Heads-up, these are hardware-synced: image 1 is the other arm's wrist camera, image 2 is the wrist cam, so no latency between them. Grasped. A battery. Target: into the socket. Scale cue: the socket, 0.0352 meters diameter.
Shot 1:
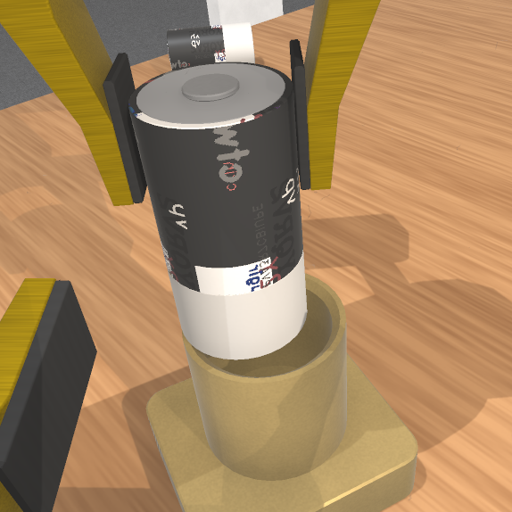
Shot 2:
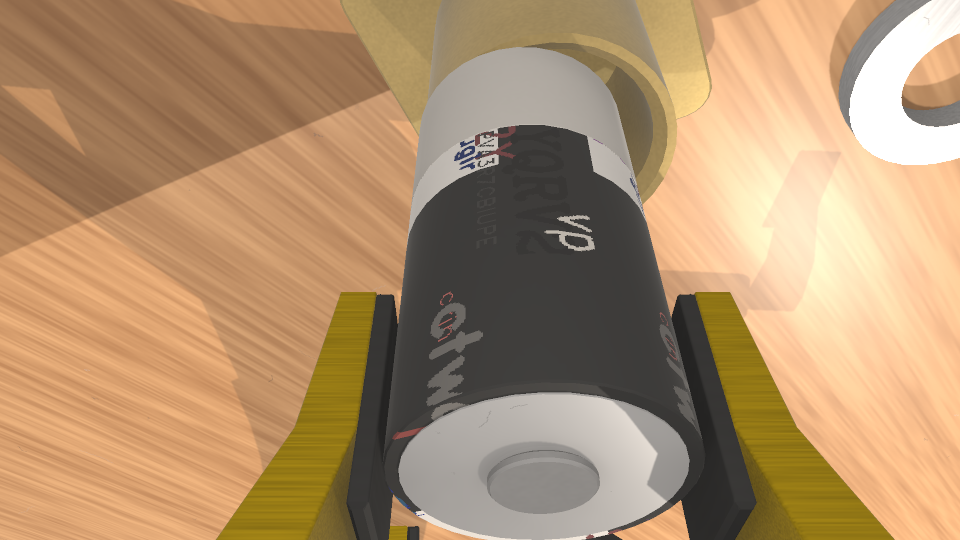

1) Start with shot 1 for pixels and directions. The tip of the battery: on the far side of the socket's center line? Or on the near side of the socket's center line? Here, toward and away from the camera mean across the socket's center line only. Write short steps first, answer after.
Shot 1: tip at x=244, y=313, socket at x=264, y=319
Shot 2: tip at x=519, y=138, socket at x=549, y=151
Let g be the gap along the axis, d the offset away from shot 1's camera, and s the offset to the right in shot 1
s ≈ -4.9 mm
In shot 1 it looks 2.2 mm out along the axis: 0.73 g + 0.69 d + 0.01 s = 2.2
In shot 2 it looks -2.7 mm out along the axis: 0.58 g - 0.81 d + 0.06 s = -2.7
Solving: g = 0.2 mm, d = 3.1 mm
Answer: Far side
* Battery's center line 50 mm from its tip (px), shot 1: x=218, y=140
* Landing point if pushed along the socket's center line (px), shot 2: x=519, y=138
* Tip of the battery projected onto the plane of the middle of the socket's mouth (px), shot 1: x=244, y=314
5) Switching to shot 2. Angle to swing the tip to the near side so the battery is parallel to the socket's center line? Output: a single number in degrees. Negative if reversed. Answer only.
0
